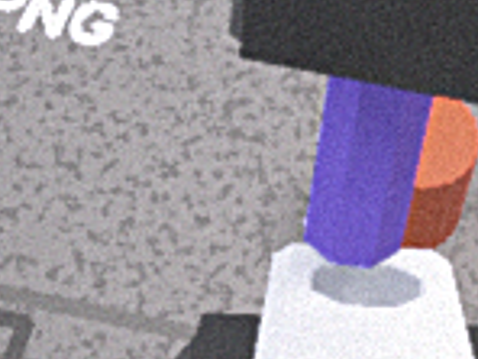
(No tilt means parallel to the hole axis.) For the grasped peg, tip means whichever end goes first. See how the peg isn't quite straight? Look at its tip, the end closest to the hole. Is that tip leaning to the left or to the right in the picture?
Left
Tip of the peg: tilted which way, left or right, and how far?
6° to the left
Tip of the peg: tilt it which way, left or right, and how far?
6° to the right
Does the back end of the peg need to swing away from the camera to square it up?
Yes
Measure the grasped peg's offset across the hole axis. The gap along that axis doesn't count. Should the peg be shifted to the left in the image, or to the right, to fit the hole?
It should be shifted to the right.
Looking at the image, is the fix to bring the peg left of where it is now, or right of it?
The fix is to bring it right.
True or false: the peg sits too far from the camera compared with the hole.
True
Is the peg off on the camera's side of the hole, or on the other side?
the other side
